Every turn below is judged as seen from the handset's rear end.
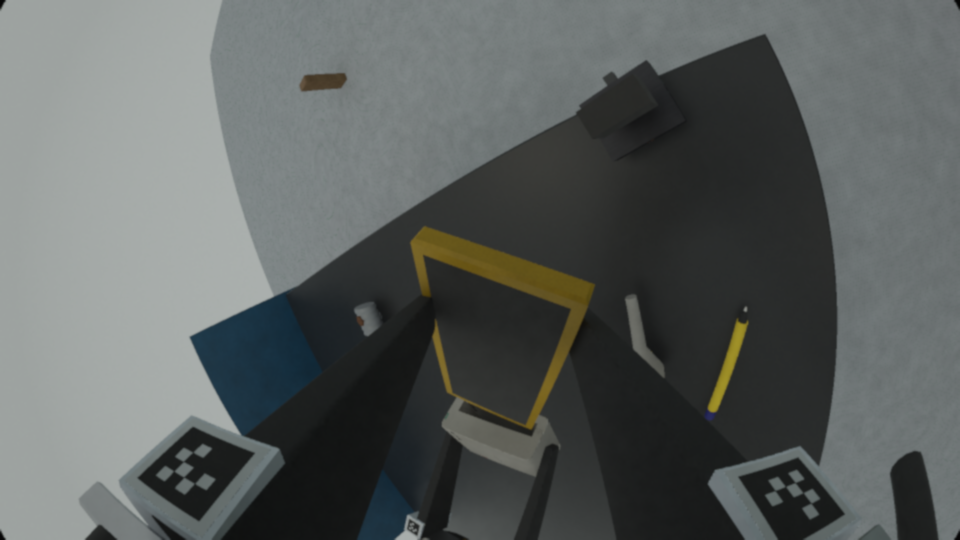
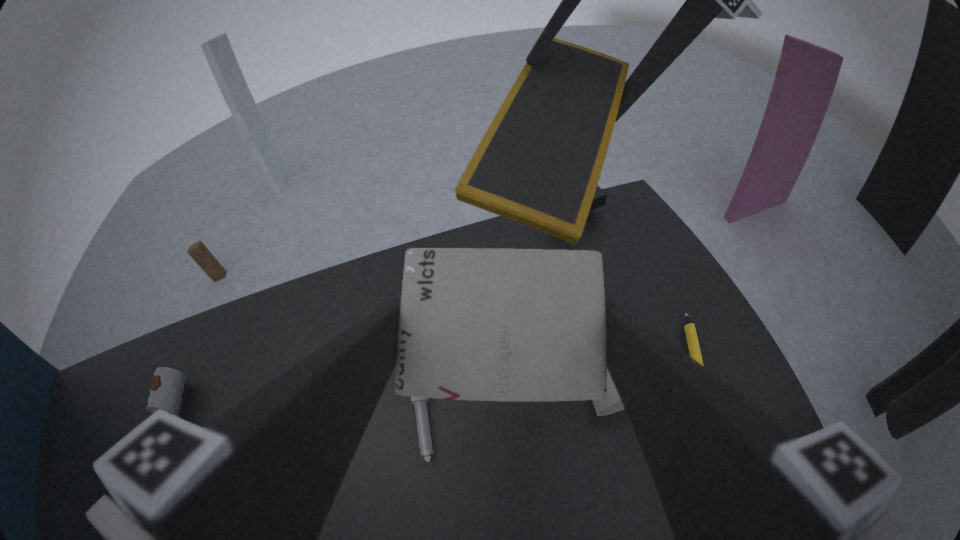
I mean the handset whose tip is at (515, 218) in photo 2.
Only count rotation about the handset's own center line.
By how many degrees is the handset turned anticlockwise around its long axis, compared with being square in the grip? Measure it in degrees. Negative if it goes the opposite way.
-21.8
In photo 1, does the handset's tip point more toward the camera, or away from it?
away
